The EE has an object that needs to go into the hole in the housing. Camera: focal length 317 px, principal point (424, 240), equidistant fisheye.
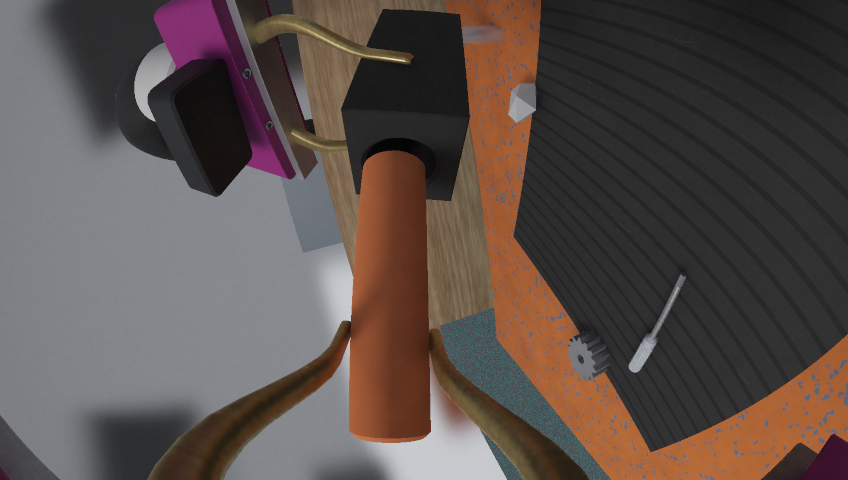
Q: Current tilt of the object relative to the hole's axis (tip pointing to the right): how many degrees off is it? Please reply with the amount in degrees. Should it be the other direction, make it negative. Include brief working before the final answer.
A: Tip at (394, 167)
50 mm back along its center line: (390, 312)
If it were straight, that would be at (376, 309)
The difference has a component of 13.6 px to the right
At about 3.62 px/mm, that's 13.6 / 3.62 = 3.8 mm
Its tail end leans asin(3.8 / 50) = 4° that way, so its tip points to the left
So: -4
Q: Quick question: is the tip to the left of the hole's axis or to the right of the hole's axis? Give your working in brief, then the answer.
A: Tip at (394, 167), hole at (400, 166)
Gap along the axis ≈ 3.0 mm
Pushed straight in, it lands at (395, 161)
Its miss has a component of 6.2 px to the left
Scale that way ≈ 2.8 px/mm
Offset = 6.2 / 2.8 = 2.2 mm
So: left
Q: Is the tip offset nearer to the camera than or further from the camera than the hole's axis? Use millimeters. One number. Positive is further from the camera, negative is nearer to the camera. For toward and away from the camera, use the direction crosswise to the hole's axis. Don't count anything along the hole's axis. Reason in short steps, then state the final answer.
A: Tip at (394, 167), hole at (400, 166)
Gap along the axis ≈ 3.0 mm
Pushed straight in, it lands at (395, 161)
Its miss has a component of 4.3 px nearer to the camera
Scale that way ≈ 1.85 px/mm
Offset = 4.3 / 1.85 = 2.3 mm
So: -2.3
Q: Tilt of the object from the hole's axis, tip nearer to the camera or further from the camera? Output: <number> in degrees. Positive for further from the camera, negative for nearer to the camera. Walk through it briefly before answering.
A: Tip at (394, 167)
50 mm back along its center line: (390, 312)
If it were straight, that would be at (376, 309)
The difference has a component of 2.3 px further from the camera
At about 0.92 px/mm, that's 2.3 / 0.92 = 2.5 mm
Its tail end leans asin(2.5 / 50) = 3° that way, so its tip points nearer to the camera
So: -3
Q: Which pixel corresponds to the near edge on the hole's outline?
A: (404, 141)
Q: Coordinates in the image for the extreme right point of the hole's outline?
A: (435, 171)
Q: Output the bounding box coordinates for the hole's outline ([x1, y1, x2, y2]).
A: [365, 141, 436, 188]
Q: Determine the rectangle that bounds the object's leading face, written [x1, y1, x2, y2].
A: [367, 150, 421, 183]
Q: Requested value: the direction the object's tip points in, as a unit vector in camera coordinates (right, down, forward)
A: [-0.02, -0.91, 0.42]
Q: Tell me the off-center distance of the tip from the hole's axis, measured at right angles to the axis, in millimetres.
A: 3.2
